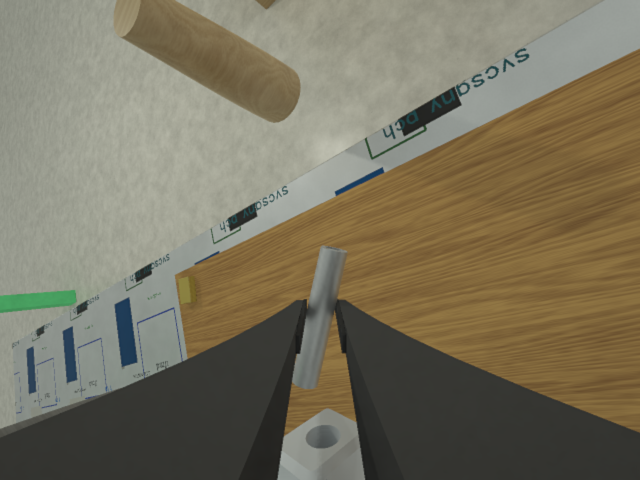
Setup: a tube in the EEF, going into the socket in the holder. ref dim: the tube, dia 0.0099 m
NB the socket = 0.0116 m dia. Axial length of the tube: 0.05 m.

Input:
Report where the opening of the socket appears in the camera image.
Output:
[323, 436]
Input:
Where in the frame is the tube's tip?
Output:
[304, 381]
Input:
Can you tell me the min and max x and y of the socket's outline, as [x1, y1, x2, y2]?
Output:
[305, 424, 340, 448]
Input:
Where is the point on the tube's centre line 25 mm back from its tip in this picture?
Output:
[319, 316]
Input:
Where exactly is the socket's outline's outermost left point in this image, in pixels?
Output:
[305, 438]
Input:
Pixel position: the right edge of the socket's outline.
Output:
[340, 433]
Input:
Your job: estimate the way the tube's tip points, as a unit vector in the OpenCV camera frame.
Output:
[-0.22, 0.97, 0.07]
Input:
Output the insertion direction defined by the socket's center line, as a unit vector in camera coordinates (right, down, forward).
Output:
[0.09, 0.99, 0.08]
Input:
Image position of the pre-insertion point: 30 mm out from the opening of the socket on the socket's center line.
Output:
[314, 347]
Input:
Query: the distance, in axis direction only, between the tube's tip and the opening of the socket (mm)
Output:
12 mm
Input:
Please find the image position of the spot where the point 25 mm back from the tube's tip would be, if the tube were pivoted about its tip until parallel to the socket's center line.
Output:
[298, 315]
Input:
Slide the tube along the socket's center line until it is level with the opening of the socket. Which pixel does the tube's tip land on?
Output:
[307, 411]
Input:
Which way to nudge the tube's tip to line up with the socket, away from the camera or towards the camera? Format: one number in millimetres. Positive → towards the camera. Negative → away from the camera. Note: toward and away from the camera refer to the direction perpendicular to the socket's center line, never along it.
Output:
+15
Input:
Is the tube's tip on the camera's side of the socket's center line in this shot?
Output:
no
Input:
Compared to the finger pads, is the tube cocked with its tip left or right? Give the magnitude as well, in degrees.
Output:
left, 12°
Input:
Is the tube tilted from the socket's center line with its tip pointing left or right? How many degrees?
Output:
left, 17°
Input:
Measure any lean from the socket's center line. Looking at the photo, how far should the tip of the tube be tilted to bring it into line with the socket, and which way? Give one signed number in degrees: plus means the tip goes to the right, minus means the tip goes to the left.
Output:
17°
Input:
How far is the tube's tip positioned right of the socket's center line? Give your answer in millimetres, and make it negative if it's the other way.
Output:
-4
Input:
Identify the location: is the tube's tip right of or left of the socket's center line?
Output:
left
